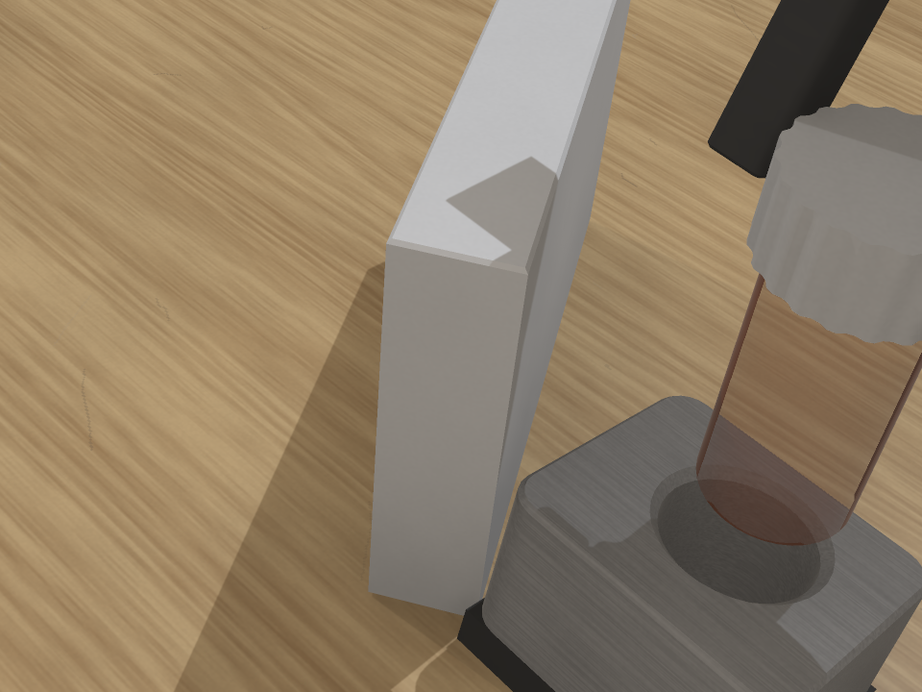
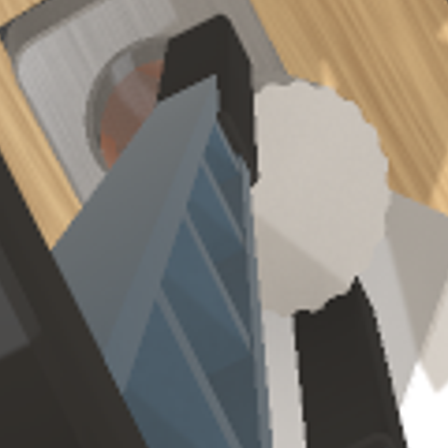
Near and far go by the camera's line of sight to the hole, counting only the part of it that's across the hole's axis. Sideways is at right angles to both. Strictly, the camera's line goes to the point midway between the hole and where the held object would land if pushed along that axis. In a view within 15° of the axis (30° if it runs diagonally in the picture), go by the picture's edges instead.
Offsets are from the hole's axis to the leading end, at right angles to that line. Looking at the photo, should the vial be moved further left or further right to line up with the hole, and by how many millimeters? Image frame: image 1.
Further left, 1 mm
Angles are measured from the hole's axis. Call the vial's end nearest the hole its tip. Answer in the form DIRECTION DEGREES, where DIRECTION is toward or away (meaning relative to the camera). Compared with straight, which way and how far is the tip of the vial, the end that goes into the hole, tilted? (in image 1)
away 8.2
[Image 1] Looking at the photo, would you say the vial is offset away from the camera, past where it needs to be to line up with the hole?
Yes
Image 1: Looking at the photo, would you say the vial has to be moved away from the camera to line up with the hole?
No
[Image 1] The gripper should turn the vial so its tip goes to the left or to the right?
So the tip goes to the left.
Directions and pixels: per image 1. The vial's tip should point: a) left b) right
a
